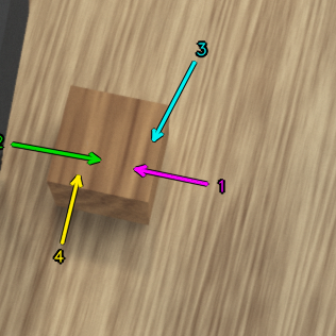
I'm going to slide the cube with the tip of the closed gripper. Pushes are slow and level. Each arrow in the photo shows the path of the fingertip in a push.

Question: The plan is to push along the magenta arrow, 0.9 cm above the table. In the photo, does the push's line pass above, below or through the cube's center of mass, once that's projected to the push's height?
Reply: Through it

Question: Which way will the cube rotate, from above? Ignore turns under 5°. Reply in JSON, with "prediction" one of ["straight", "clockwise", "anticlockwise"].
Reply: {"prediction": "straight"}
